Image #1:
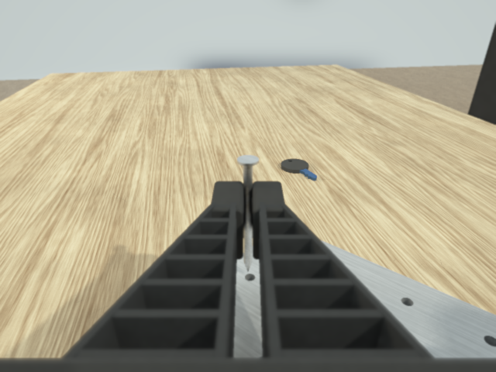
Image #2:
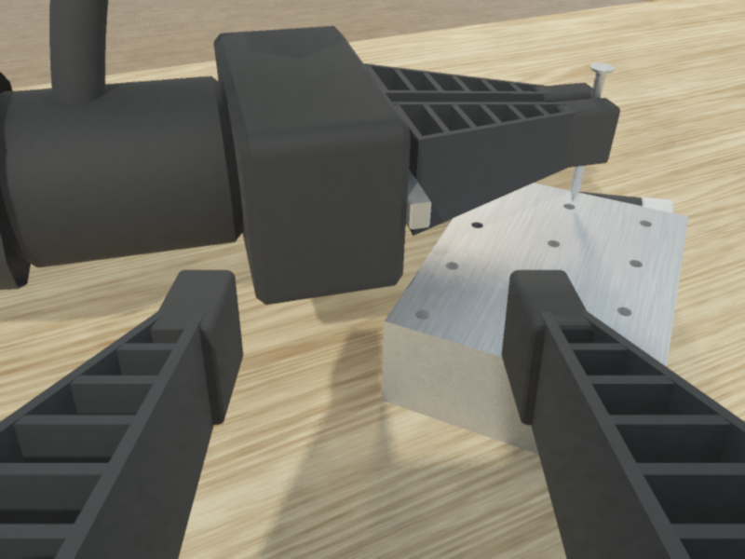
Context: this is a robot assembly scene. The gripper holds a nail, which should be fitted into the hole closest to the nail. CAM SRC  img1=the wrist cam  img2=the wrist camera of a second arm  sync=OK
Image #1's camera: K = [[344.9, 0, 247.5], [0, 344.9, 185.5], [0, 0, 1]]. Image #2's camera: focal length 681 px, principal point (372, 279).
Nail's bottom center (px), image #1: (247, 271)
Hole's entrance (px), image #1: (249, 277)
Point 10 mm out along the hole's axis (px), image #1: (250, 258)
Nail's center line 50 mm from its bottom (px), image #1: (247, 163)
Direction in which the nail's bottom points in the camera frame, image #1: [0.00, 0.88, 0.47]
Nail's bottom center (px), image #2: (572, 200)
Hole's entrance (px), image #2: (569, 206)
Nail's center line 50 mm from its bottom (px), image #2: (601, 71)
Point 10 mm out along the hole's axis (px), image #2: (574, 183)
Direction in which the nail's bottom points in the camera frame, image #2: [-0.02, 0.80, 0.60]
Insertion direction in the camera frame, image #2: [-0.02, 0.80, 0.60]
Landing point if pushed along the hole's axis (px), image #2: (571, 205)
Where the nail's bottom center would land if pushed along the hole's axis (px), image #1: (247, 274)
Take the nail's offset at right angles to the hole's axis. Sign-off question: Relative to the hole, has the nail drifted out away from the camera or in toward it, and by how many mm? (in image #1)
Out away from the camera, 1 mm
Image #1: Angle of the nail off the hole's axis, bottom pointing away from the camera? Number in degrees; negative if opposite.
0.0
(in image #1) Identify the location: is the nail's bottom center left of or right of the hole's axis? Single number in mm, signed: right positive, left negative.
-1
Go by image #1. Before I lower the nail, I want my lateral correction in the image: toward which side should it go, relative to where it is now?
The right.
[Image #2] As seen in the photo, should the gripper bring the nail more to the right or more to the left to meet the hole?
It should bring it more to the left.
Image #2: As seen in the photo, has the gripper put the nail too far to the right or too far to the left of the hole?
It has put it too far to the right.
